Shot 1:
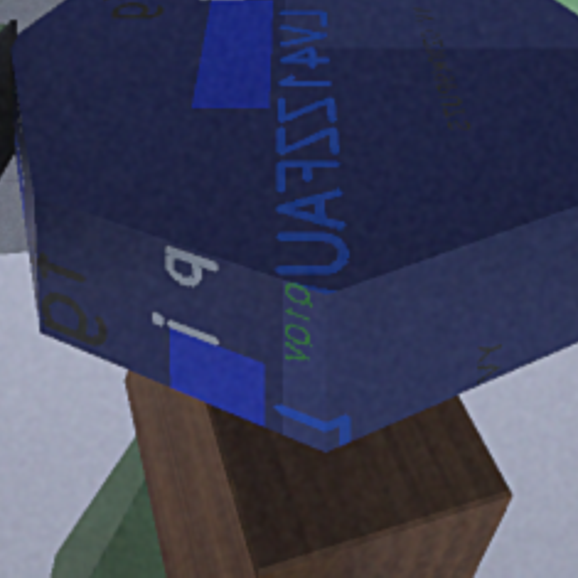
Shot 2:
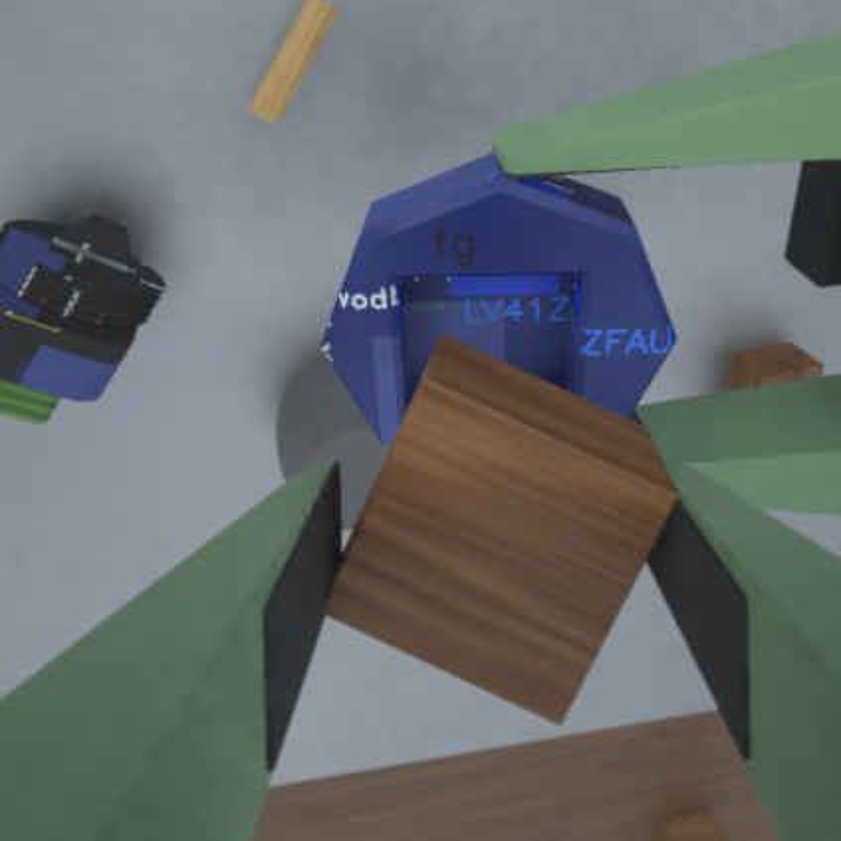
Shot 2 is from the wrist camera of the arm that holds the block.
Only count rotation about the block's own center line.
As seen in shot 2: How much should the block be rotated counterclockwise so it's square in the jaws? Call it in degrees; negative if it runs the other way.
25
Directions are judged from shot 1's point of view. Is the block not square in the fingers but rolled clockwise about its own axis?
No
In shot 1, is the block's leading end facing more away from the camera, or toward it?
Toward
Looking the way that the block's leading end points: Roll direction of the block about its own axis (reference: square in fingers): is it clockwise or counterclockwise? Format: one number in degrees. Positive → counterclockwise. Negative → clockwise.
-25
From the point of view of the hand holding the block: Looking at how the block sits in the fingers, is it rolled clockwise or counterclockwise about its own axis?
Clockwise
